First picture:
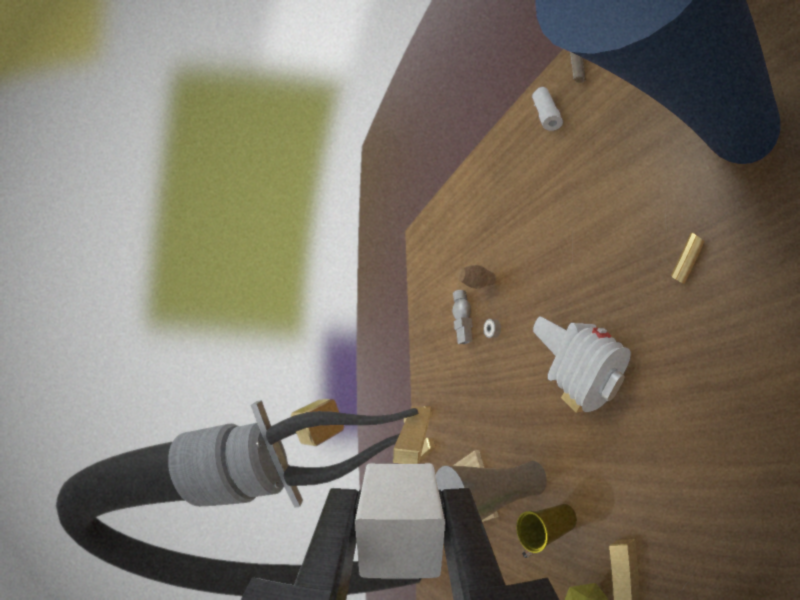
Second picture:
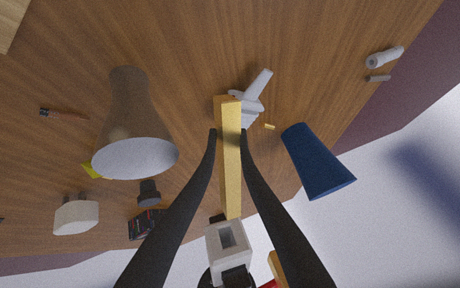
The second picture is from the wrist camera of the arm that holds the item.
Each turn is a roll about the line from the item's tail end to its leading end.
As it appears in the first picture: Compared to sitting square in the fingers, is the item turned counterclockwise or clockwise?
clockwise
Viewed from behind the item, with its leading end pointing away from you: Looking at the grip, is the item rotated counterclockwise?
yes
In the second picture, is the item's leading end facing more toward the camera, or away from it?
away
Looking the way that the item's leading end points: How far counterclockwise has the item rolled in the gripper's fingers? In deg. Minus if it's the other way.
20
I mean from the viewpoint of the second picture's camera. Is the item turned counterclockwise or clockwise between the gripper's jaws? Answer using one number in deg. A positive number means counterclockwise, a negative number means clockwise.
20
